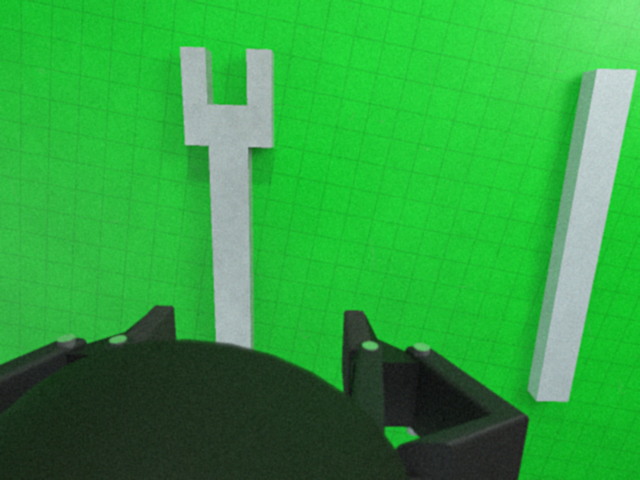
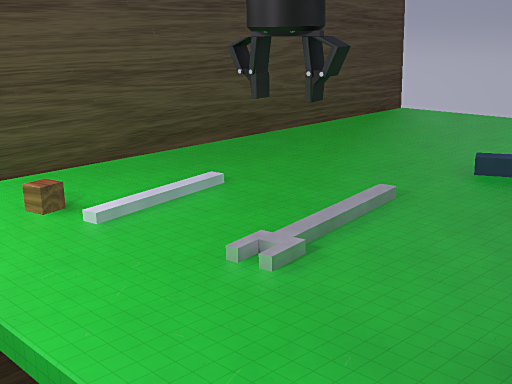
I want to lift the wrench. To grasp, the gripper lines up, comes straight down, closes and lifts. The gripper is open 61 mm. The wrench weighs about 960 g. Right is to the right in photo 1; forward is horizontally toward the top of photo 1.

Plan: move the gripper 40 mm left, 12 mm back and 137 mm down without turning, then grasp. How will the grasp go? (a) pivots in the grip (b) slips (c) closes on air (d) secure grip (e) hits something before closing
d

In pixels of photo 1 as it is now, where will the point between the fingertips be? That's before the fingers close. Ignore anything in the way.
(232, 259)

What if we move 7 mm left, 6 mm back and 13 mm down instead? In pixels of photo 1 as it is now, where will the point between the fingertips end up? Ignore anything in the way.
(246, 336)

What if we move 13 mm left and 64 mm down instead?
(252, 278)

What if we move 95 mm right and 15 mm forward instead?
(524, 301)

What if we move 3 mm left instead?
(250, 338)

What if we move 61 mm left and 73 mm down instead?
(168, 272)

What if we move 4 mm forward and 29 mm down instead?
(269, 296)

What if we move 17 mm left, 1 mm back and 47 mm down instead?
(238, 291)

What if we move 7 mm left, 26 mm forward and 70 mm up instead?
(159, 393)
